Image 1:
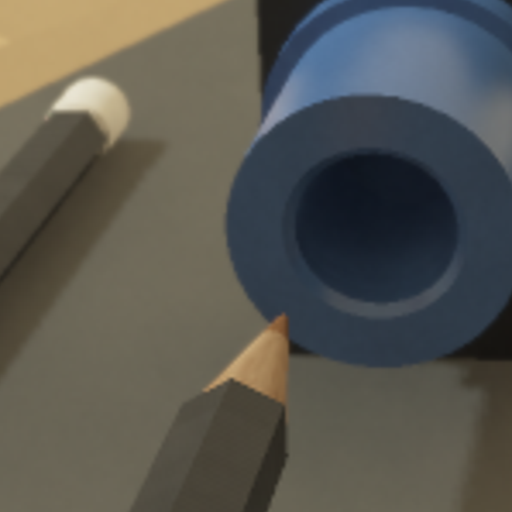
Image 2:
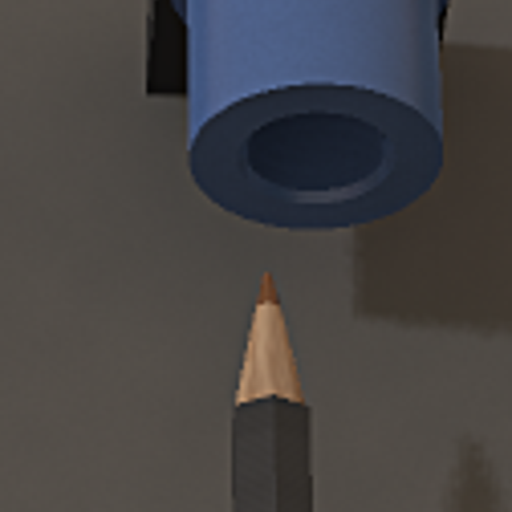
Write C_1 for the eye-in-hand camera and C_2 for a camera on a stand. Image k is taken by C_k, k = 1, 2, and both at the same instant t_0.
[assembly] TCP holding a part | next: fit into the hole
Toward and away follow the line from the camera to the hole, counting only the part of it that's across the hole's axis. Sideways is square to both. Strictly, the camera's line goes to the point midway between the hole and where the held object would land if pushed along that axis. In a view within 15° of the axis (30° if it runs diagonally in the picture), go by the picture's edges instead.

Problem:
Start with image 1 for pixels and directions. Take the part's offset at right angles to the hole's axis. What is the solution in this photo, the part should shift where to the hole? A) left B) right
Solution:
B
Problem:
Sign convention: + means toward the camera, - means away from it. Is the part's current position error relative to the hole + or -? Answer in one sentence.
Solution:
The error is -.
